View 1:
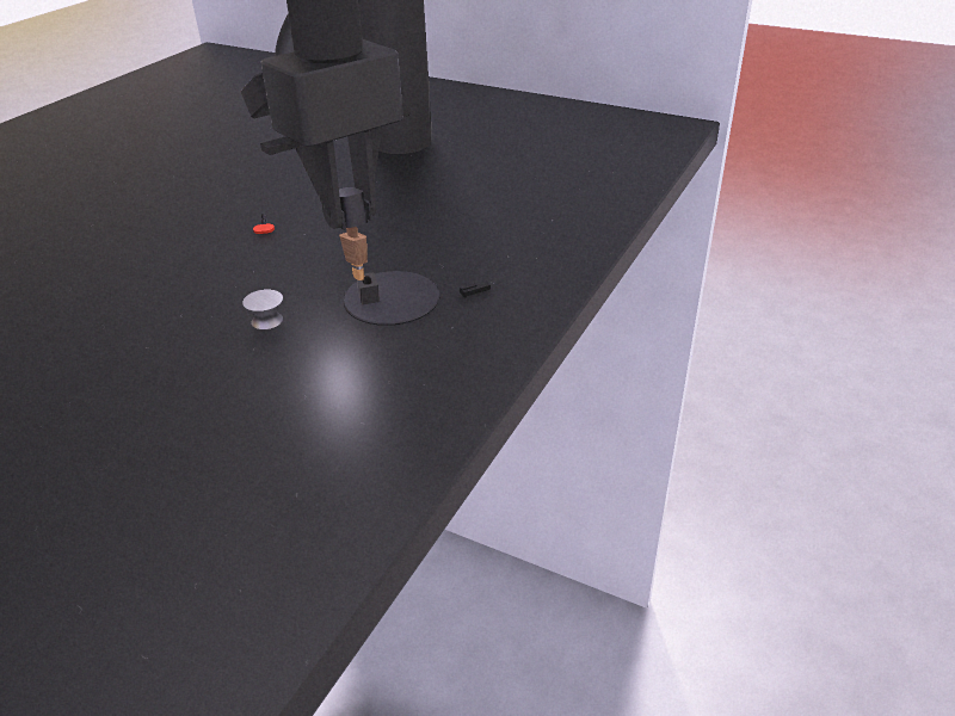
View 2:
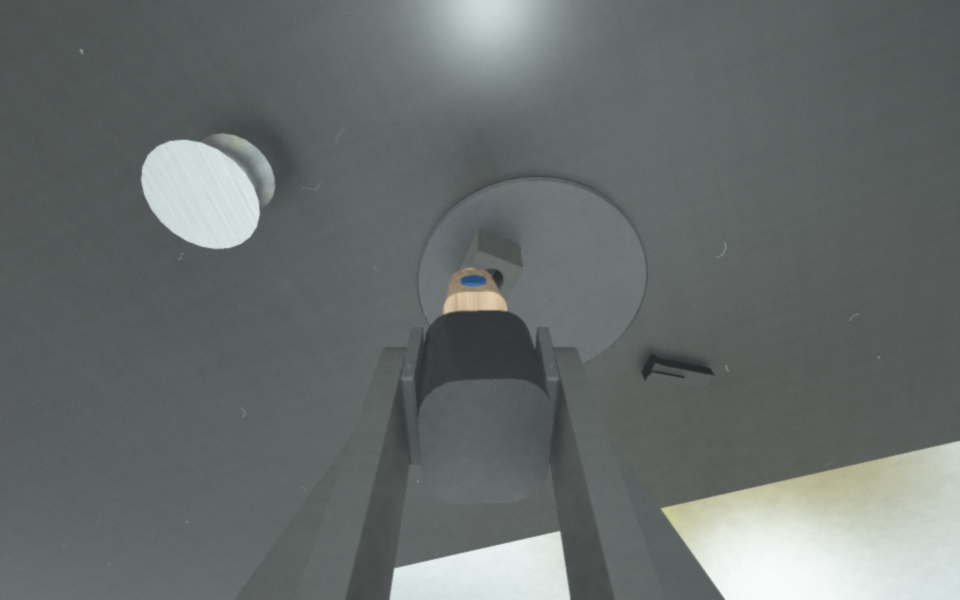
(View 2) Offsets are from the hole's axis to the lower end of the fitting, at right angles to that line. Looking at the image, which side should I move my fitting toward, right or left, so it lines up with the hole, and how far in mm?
Right, 5.4 mm
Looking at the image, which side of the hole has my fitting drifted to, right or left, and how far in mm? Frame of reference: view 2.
Left, 5.4 mm
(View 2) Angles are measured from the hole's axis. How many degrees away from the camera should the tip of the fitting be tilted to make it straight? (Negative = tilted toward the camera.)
-10°
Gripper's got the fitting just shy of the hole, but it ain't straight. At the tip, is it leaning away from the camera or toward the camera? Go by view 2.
Away
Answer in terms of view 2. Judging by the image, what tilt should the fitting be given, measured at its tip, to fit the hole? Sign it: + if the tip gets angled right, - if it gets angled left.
4°
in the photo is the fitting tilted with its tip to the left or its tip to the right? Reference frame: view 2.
left
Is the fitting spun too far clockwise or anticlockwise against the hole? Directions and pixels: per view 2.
anticlockwise
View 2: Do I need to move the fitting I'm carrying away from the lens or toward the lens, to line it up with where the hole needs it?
I need to move it away from the lens.
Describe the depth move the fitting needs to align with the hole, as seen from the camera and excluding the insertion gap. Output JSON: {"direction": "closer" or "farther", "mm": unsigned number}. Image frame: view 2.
{"direction": "farther", "mm": 2.6}
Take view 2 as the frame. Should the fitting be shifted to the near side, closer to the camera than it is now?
No
